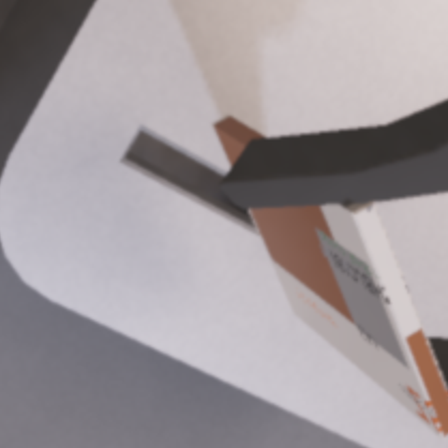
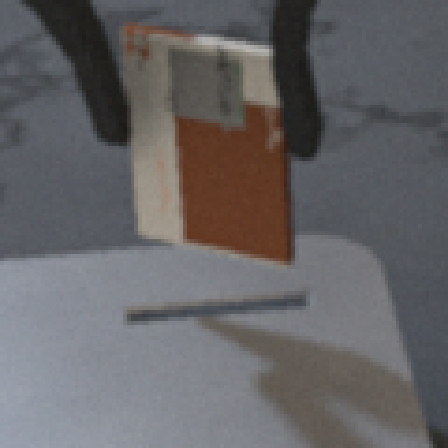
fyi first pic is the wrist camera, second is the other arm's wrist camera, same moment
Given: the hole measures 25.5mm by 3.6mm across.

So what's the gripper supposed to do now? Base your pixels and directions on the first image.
Twist the gripped part 34° anticlockwise, as seen from its tail end. Then guide it straight in.

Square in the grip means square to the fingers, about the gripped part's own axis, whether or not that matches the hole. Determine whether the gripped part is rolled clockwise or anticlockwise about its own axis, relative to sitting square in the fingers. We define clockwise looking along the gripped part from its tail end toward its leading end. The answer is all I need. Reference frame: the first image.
clockwise

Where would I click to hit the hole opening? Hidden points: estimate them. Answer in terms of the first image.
(227, 195)

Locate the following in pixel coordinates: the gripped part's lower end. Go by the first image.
(261, 216)

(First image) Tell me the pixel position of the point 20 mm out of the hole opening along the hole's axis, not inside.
(302, 251)

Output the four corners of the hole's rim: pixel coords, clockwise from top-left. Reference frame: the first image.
(142, 130), (321, 229), (305, 255), (125, 159)

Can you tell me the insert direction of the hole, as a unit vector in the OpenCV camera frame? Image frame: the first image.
[-0.34, -0.30, 0.89]

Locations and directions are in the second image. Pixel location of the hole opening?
(219, 306)

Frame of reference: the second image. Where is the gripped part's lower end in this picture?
(216, 249)

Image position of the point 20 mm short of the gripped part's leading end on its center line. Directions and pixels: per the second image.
(207, 120)

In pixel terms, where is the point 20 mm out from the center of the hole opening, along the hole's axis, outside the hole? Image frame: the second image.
(210, 181)

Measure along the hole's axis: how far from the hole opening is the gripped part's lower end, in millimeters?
10 mm

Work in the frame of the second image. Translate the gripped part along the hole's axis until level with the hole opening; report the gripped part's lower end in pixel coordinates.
(220, 308)

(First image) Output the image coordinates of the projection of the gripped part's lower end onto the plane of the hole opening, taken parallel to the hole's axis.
(227, 192)
